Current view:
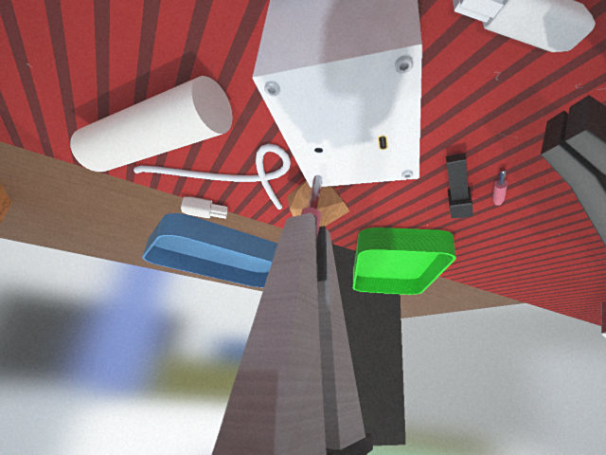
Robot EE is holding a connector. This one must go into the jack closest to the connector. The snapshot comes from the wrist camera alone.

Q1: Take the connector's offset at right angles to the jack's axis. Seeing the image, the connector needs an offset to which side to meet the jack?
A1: The left
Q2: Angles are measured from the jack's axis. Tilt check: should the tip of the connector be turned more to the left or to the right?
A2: left
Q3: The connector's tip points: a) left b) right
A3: b
